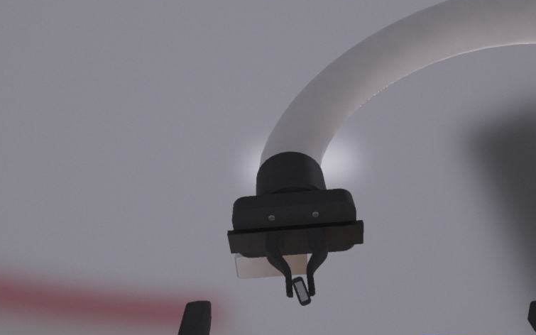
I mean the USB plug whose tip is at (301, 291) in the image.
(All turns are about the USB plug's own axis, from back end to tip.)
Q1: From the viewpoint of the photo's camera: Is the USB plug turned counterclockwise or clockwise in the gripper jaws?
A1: counterclockwise
